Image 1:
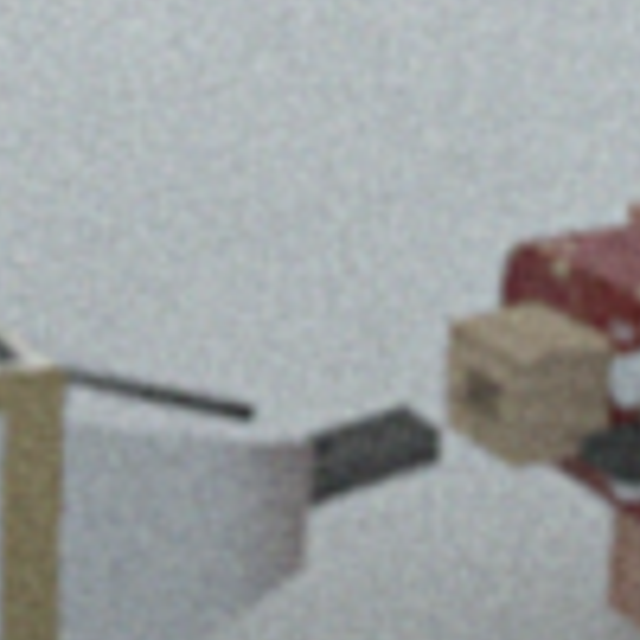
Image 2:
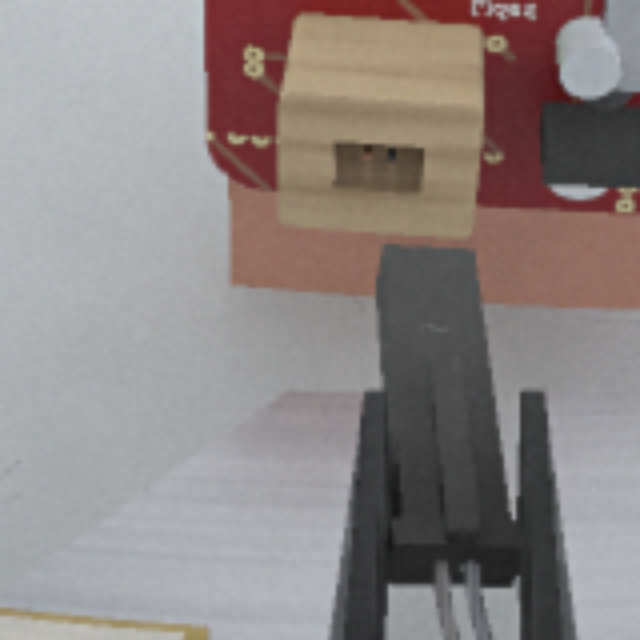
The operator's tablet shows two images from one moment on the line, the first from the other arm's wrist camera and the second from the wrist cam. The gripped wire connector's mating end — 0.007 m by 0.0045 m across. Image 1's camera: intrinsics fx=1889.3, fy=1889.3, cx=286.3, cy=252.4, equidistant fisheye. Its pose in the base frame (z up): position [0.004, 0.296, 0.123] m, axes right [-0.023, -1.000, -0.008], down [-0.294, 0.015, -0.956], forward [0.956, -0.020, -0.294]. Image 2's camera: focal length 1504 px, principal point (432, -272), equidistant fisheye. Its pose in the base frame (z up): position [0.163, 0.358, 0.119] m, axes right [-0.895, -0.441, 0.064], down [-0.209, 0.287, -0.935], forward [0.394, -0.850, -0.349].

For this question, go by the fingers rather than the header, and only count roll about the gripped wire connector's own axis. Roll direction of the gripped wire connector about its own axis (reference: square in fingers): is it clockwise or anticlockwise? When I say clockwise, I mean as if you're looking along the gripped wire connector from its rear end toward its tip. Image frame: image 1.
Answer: Clockwise
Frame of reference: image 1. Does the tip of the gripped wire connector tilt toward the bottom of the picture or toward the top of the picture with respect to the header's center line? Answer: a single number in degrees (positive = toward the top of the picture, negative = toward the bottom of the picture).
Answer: 6
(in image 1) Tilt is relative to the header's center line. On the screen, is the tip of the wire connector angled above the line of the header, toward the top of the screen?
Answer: Yes
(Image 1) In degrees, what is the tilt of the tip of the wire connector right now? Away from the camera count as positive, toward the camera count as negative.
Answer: +3°
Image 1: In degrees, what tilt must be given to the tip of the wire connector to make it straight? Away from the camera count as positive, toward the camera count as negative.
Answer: -3°
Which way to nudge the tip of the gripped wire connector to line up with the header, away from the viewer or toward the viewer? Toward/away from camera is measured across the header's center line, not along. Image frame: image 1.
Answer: Away
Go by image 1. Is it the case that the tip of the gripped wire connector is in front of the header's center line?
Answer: Yes
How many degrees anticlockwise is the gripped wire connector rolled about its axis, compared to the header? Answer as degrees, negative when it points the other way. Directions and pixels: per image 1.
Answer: -5
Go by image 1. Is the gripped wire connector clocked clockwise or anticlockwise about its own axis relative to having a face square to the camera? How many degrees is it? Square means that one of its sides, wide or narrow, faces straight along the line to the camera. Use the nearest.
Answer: Unclear from this view: somewhere between 41 deg clockwise and 7 deg anticlockwise. I'd look again from closer, or from another side.
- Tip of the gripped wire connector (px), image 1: (423, 432)
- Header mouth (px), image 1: (482, 393)
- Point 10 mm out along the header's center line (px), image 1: (407, 408)
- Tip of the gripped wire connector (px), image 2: (424, 264)
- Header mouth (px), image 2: (378, 168)
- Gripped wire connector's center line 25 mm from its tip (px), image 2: (450, 528)
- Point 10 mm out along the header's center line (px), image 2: (371, 246)
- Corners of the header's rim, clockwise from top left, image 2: (333, 141), (425, 147), (421, 194), (331, 188)
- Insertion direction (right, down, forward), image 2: [0.02, -0.35, 0.94]
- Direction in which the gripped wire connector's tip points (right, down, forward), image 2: [-0.07, -0.42, 0.90]
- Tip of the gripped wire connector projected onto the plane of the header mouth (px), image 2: (427, 184)
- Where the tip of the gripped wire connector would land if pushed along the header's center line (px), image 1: (501, 416)
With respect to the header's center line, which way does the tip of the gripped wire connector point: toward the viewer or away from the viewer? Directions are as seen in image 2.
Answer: Toward
